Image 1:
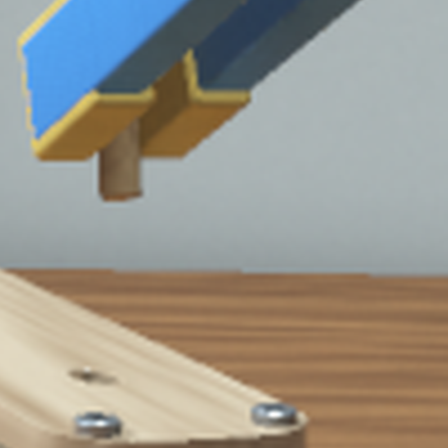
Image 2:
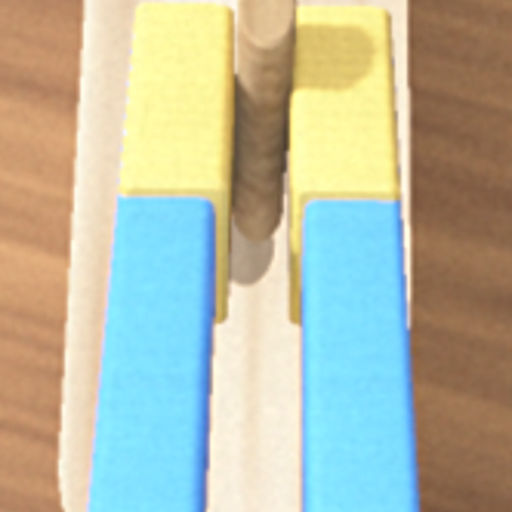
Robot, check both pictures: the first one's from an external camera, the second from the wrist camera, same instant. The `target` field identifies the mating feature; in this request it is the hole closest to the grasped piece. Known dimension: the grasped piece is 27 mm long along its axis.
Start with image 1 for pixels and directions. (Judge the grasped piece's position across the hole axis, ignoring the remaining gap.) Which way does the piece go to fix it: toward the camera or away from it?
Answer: Away from the camera, 2 mm.

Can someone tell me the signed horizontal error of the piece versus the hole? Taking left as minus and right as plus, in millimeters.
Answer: +2 mm

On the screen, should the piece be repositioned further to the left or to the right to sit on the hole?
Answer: It should be repositioned further to the left.

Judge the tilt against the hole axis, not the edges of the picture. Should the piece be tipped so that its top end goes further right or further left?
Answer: right

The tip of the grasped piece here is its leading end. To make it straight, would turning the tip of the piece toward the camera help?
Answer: No

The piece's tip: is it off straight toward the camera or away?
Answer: Toward, by 14.8°.
